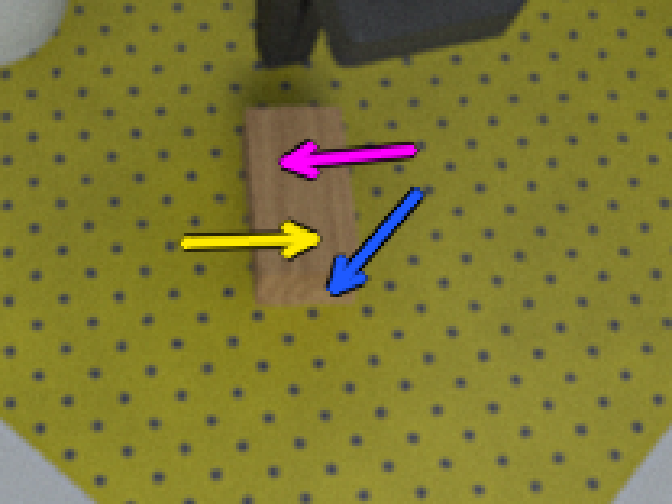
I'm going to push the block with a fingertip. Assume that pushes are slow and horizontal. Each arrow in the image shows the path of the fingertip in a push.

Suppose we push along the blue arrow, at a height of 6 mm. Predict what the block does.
It slides, and turns clockwise by about 25° (seen from above).
